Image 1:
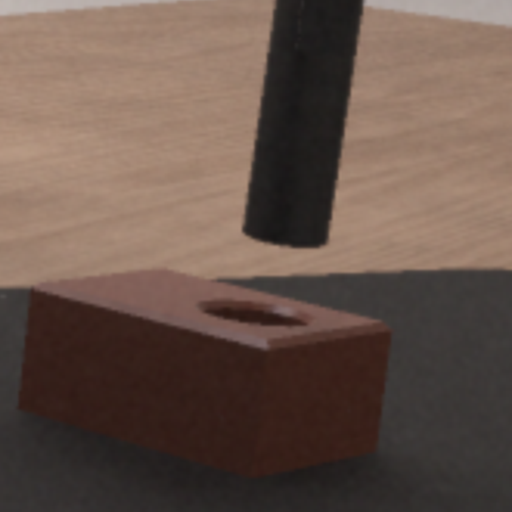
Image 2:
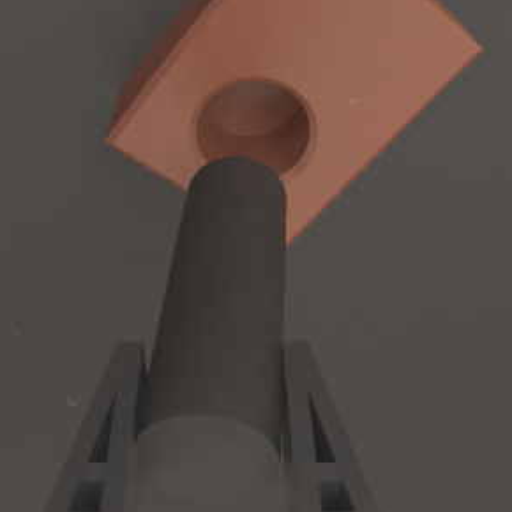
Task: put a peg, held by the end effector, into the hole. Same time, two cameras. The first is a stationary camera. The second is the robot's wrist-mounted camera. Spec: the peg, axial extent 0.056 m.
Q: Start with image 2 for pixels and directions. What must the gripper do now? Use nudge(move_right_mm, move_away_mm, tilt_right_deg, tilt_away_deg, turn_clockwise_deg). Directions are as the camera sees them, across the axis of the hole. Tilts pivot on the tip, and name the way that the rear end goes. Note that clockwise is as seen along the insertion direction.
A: nudge(3.6, -3.6, 5, -1, 0)
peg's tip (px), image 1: (284, 236)
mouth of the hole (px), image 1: (255, 313)
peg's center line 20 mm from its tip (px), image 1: (298, 140)
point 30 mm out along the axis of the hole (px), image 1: (273, 168)
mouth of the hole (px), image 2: (253, 136)
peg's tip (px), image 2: (236, 199)
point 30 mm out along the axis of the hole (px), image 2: (259, 222)
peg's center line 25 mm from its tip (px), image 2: (225, 290)
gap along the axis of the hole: 16.9 mm
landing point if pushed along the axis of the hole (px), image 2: (235, 153)
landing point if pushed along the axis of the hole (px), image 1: (274, 318)
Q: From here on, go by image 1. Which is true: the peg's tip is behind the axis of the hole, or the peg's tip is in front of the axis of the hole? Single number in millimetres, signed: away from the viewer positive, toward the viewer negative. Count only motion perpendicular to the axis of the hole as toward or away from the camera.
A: -3.1
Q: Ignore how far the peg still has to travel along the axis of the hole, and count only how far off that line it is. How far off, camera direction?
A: 3.1 mm too close to the camera.
